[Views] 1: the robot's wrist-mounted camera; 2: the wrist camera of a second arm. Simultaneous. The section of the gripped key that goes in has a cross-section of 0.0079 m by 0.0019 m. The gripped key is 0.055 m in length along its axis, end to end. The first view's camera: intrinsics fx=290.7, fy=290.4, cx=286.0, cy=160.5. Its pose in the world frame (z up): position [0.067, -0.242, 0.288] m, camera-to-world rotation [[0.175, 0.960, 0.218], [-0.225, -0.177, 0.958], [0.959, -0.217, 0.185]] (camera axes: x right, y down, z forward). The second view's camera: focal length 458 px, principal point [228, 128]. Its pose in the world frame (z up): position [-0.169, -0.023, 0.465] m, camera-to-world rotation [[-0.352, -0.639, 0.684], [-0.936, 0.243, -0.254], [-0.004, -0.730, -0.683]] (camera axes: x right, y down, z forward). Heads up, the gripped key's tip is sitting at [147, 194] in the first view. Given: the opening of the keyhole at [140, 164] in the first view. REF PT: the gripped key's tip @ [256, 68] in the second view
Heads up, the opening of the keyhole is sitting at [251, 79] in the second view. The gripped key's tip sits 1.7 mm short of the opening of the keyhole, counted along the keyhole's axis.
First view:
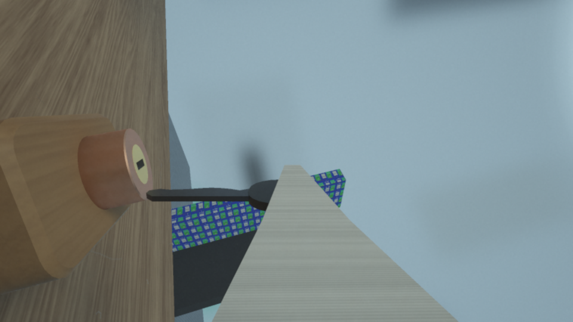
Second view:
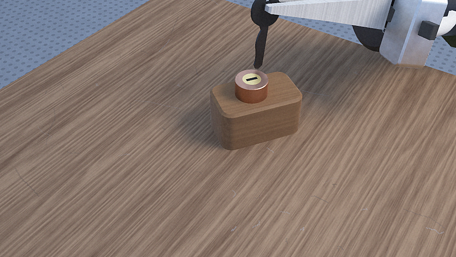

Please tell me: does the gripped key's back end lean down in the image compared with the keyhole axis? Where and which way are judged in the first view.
Yes
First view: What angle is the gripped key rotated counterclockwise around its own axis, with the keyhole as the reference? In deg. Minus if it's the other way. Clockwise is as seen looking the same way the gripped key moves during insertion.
3
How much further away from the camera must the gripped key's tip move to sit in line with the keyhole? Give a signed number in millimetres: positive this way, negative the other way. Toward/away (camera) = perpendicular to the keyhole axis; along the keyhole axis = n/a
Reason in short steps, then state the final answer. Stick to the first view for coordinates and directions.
The first view: tip at [147, 194], keyhole at [140, 164]
The second view: tip at [256, 68], keyhole at [251, 79]
Let g be the gap along the axis, d the offset away from the first view's camera, and s the offset downward in the first view
s ≈ 10.4 mm
In the first view it looks -0.1 mm out along the axis: 0.96 g + 0.27 d - 0.01 s = -0.1
In the second view it looks 3.3 mm across the axis (right is positive): -0.97 d - 0.24 s = 3.3
Solving: g = 1.7 mm, d = -6.0 mm
So: 6.0
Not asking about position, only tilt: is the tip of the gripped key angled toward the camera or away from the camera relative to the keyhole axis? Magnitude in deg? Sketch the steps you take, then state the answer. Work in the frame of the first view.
If it were straight, the gripped key would be seen about 75° from end-on
It's seen about 66° from end-on
Its back end leans 75 - 66 = 9° toward the camera, so its tip points away from the camera
So: Away, 9 degrees
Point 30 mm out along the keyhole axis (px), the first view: [227, 146]
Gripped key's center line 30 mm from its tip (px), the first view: [240, 194]
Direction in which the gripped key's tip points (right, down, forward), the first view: [-1.00, 0.00, -0.03]
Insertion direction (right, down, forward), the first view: [-0.96, 0.22, -0.19]
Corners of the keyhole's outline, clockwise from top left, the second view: [245, 79], [256, 76], [257, 78], [247, 81]
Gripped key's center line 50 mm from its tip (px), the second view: [267, 2]
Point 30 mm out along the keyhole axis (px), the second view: [253, 44]
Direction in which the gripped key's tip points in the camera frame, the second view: [-0.12, 0.87, 0.48]
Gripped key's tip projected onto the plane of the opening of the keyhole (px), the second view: [256, 70]
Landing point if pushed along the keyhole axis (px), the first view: [142, 195]
